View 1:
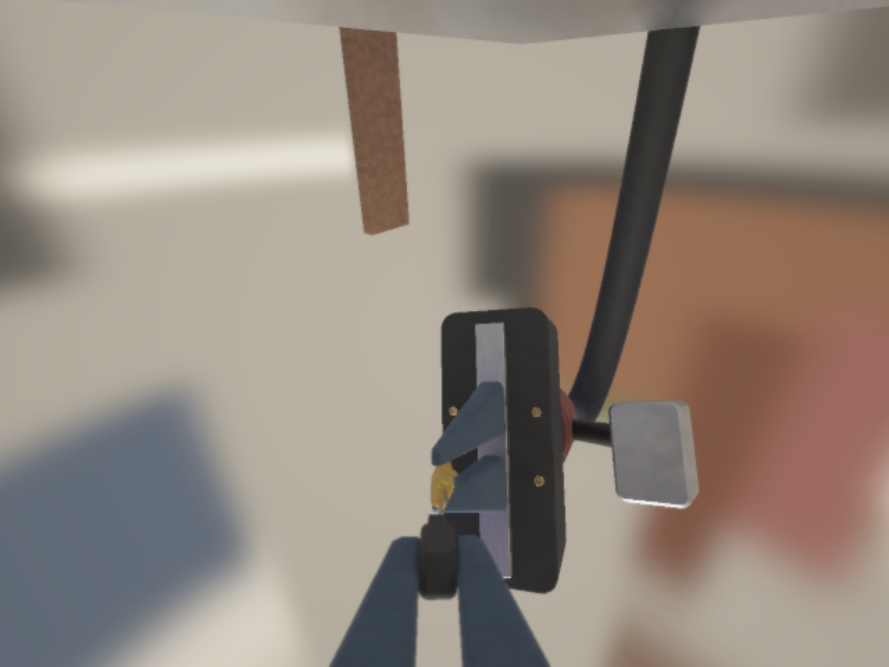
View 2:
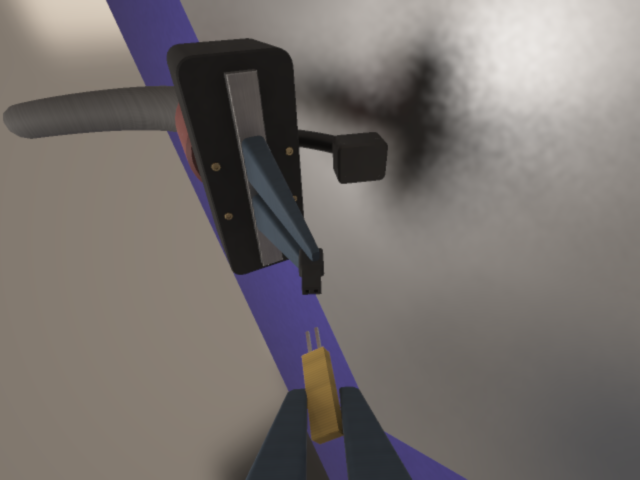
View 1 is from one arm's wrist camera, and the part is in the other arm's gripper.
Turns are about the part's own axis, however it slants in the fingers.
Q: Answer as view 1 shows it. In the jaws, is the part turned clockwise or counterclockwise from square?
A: Clockwise
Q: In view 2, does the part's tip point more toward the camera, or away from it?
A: Away
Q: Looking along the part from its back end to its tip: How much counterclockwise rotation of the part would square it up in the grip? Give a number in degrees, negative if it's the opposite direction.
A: -26.0
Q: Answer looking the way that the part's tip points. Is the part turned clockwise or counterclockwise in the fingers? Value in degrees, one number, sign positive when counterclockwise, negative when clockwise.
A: 26.0
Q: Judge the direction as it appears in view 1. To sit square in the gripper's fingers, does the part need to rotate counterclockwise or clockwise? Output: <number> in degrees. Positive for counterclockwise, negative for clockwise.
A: 26.0
